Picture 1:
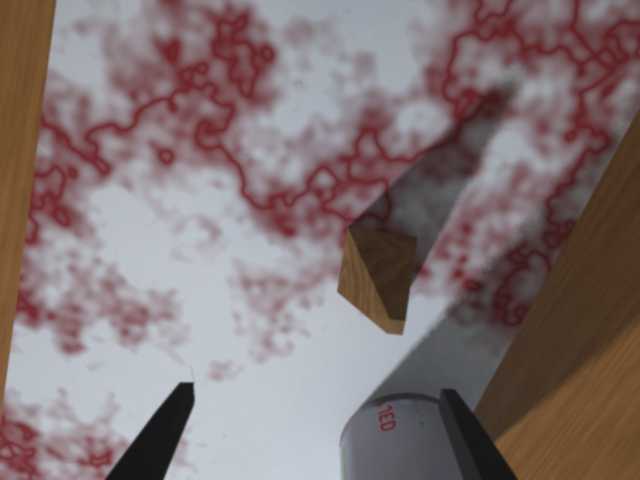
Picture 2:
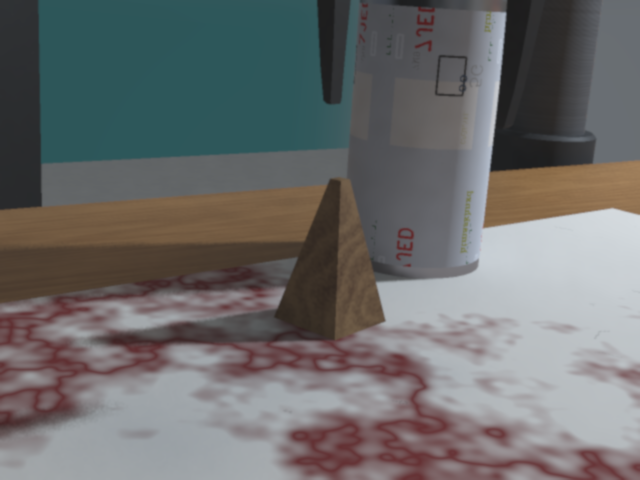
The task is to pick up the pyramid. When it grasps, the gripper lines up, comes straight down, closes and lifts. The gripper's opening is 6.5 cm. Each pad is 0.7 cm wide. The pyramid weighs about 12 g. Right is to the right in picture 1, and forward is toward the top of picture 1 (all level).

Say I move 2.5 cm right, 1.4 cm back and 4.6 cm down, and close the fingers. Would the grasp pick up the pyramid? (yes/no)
no

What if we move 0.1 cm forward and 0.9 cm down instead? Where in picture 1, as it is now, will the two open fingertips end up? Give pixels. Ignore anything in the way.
(202, 369) and (432, 374)

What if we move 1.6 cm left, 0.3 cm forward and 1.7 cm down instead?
(158, 345) and (374, 351)

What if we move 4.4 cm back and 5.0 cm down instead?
(239, 403) and (399, 407)

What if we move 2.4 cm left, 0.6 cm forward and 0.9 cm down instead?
(118, 352) and (349, 358)

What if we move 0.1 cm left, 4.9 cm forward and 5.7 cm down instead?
(225, 170) and (407, 175)

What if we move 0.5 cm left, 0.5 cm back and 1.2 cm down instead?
(189, 379) and (410, 385)

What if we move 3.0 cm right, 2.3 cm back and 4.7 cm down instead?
(313, 363) and (482, 367)

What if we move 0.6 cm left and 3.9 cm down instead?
(209, 320) and (395, 325)
